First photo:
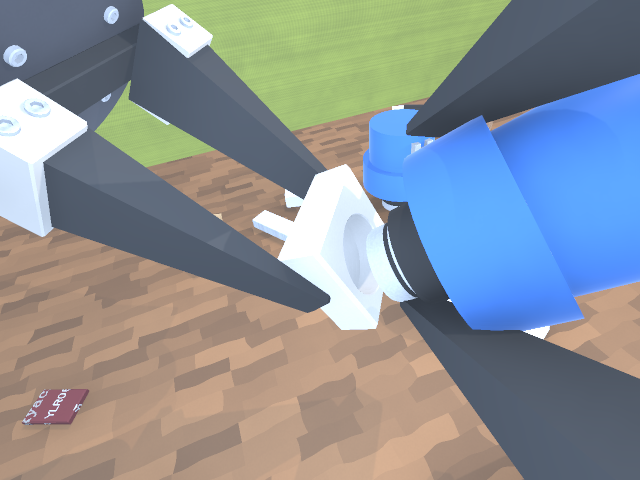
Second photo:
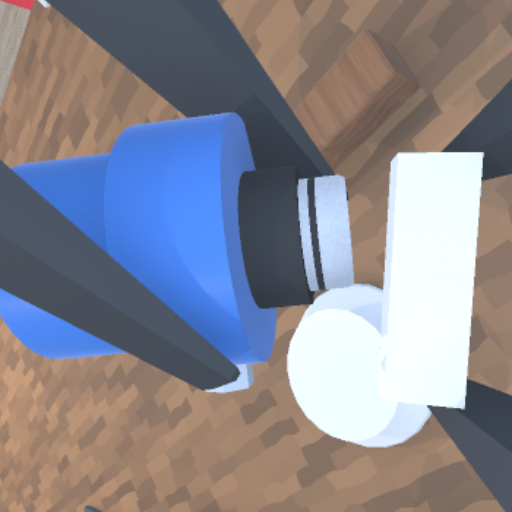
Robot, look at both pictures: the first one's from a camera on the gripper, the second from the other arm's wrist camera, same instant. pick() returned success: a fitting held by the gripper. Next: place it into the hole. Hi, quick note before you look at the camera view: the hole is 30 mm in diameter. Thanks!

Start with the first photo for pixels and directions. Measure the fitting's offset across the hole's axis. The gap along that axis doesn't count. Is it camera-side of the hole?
Yes.
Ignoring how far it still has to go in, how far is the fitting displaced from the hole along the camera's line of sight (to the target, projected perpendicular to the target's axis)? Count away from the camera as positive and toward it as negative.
-5.6 mm
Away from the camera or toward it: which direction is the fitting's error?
Toward the camera.
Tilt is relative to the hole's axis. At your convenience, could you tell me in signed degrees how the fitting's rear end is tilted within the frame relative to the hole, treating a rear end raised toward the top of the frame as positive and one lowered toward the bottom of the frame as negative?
+12°
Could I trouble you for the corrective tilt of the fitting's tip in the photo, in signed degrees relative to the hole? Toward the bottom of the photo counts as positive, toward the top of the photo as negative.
-12°
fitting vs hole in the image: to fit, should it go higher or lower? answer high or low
high
